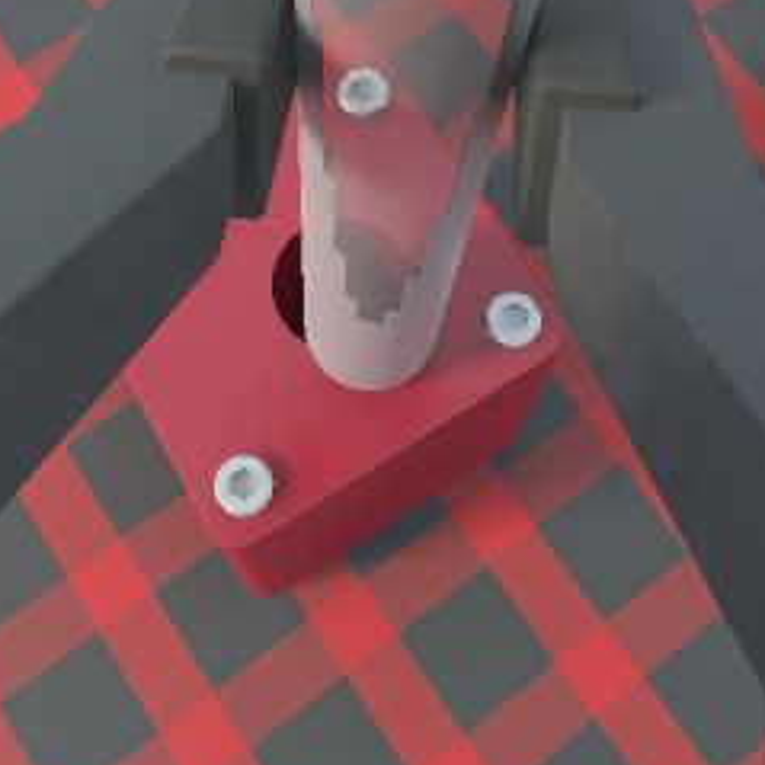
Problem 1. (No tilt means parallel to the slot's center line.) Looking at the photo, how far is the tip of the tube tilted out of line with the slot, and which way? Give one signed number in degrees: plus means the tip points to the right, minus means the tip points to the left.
-1.6°

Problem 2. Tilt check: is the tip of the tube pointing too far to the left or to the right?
left

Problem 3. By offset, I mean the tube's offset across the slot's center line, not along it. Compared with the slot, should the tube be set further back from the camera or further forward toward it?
Further back

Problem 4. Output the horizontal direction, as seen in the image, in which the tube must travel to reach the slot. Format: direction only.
left

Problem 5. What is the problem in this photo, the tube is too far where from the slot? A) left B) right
B
